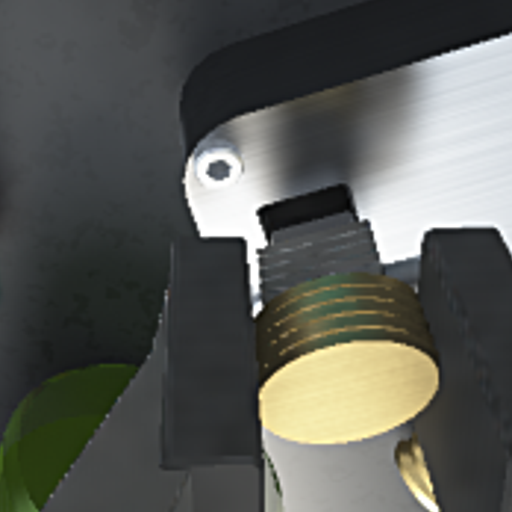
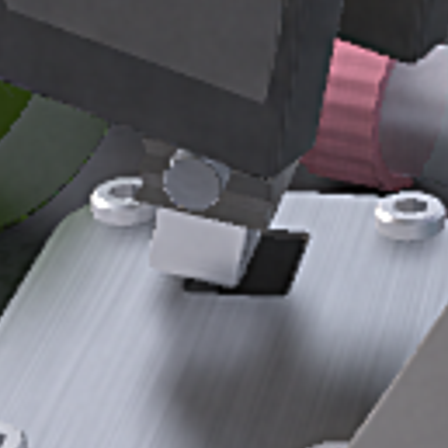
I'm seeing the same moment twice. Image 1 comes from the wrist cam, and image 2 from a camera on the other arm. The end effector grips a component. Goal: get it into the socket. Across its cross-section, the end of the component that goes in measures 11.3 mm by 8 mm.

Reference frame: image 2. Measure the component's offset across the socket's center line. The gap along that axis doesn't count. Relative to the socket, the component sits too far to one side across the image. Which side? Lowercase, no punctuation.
left
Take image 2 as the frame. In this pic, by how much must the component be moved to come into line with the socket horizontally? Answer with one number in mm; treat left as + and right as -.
-3.6 mm
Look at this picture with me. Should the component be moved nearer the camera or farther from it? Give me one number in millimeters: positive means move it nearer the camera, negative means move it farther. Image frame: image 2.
+0.7 mm
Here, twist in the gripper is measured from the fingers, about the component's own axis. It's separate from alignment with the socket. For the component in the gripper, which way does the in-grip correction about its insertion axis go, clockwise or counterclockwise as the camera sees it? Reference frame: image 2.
clockwise
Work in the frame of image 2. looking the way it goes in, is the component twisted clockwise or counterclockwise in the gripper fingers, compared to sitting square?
counterclockwise
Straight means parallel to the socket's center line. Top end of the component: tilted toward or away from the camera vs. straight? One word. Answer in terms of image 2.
toward
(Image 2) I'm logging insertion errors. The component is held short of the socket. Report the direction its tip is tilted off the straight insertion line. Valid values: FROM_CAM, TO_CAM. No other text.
FROM_CAM
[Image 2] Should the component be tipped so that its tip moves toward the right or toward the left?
Its tip should move toward the right.
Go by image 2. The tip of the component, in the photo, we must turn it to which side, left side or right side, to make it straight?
right
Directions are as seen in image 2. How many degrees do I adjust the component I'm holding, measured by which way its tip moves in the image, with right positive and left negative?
11°
